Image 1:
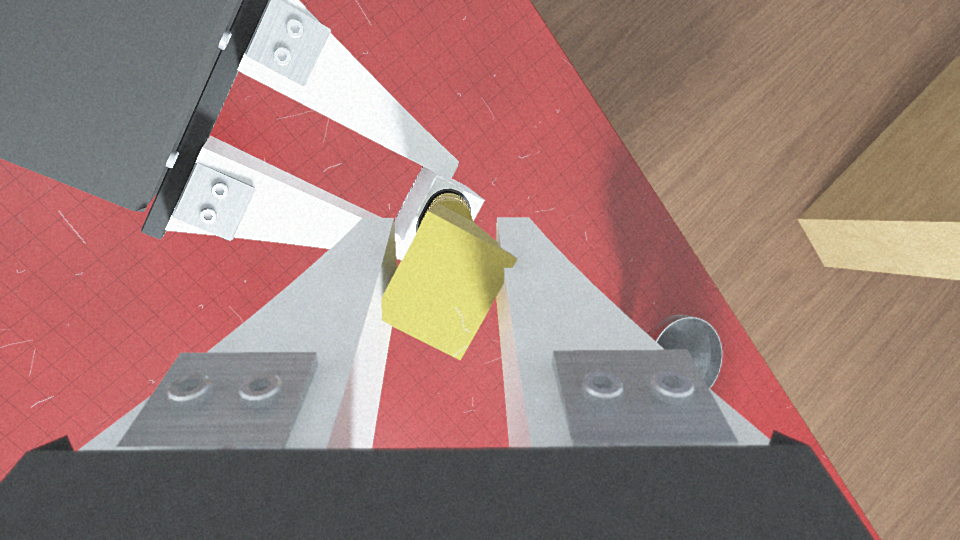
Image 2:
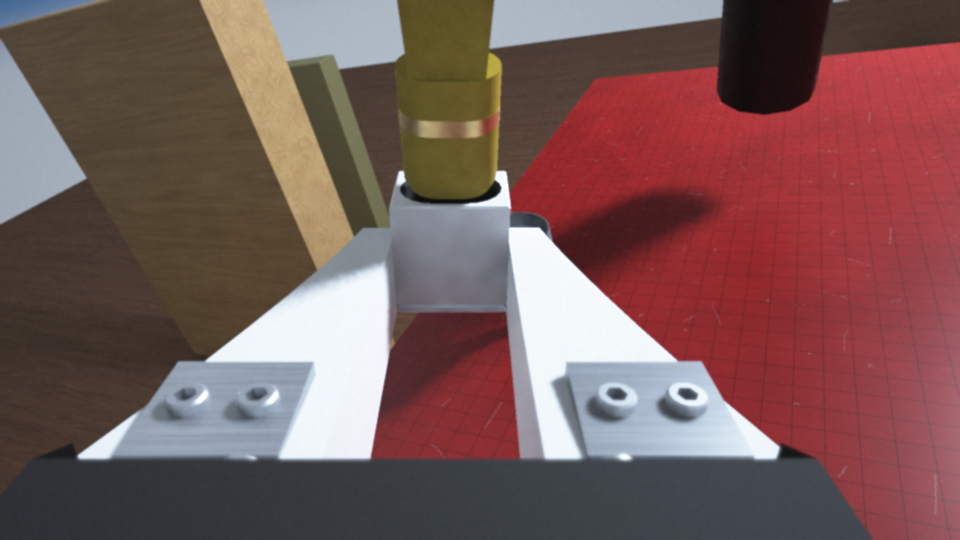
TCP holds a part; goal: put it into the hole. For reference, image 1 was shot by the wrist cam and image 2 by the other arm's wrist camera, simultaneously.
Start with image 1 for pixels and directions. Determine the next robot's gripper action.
Swing the part's tail end 11 degrees to the right and 6 degrees toward the bottom of the picture, pivoting on its tip. Then slide it straight in.

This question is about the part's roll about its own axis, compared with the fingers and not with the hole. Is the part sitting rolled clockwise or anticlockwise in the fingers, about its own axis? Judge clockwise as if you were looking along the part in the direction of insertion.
clockwise

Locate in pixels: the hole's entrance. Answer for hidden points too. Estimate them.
(443,220)

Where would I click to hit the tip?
(444,221)

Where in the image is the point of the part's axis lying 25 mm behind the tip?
(444,233)

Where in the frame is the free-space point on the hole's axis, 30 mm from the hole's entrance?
(465,246)

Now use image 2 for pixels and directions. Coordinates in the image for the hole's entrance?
(450,187)

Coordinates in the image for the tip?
(450,181)

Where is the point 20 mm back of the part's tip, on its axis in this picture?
(448,89)

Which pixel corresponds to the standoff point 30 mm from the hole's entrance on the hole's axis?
(448,29)

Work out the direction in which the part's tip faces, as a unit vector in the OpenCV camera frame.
[-0.01, 0.71, 0.70]

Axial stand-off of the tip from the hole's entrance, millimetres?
1 mm

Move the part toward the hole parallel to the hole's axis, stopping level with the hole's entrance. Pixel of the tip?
(450,187)

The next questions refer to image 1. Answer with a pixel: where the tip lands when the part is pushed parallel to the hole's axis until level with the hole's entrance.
(443,220)

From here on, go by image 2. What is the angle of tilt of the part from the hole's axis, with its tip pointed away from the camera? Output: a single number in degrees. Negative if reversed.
12
